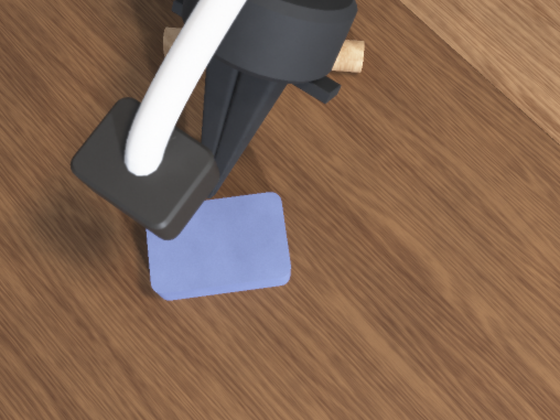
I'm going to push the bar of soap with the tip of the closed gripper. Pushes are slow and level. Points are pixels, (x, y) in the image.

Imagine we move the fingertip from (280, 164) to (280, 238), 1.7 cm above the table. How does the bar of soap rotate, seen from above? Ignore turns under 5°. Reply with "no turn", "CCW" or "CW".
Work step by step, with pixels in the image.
In the image, it goes mostly down.
The center of mass is at (219, 246).
The push's line passes right of the center of mass.
Pushing down, right of the center of mass, turns it clockwise.
Answer: CW
